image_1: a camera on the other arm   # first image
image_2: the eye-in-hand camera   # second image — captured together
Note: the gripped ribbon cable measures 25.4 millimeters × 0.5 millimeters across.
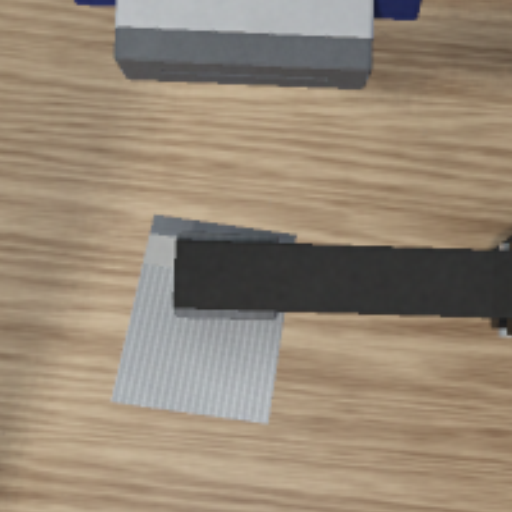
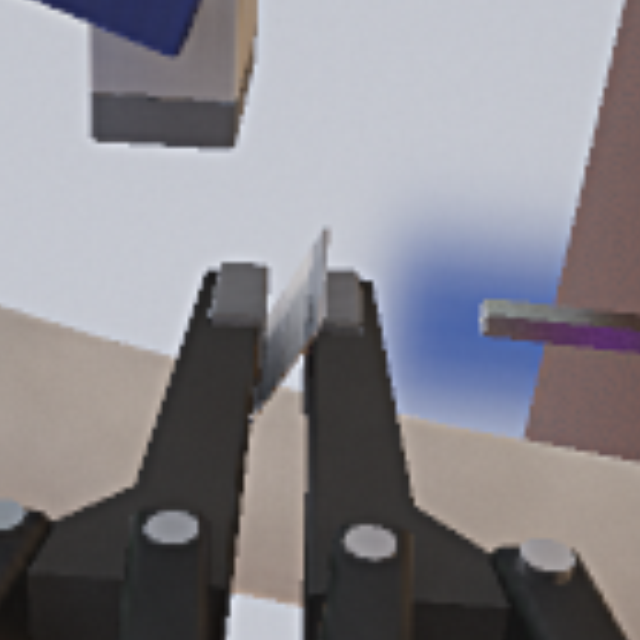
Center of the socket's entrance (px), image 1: (244, 75)
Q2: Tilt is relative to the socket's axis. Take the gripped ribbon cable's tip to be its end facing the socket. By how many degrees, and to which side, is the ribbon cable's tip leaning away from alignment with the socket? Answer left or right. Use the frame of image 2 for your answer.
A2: 26 degrees, right
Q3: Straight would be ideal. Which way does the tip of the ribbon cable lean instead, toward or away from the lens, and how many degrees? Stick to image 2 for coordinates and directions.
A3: Toward the lens, 8°
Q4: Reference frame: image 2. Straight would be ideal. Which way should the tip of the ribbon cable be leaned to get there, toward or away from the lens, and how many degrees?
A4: Away from the lens, 8°
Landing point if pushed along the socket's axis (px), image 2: (339, 99)
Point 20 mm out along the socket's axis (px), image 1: (240, 199)
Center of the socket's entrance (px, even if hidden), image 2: (183, 96)
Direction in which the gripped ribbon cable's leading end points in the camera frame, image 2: [0.48, -0.71, -0.52]
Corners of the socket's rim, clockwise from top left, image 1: (162, 71), (326, 78), (325, 80), (163, 73)
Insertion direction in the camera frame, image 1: [0.03, -1.00, 0.05]
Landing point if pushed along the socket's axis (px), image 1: (230, 97)
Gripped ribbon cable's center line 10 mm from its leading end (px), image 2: (286, 327)
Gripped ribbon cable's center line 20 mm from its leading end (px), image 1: (206, 326)
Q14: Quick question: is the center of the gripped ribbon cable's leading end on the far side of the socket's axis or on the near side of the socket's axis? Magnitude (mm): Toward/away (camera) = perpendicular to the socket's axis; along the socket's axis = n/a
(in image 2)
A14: 2 mm to the far side
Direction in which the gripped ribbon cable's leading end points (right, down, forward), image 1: [0.11, -0.86, 0.50]
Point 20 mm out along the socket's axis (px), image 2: (180, 252)
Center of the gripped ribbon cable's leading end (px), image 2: (324, 272)
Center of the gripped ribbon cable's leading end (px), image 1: (225, 225)
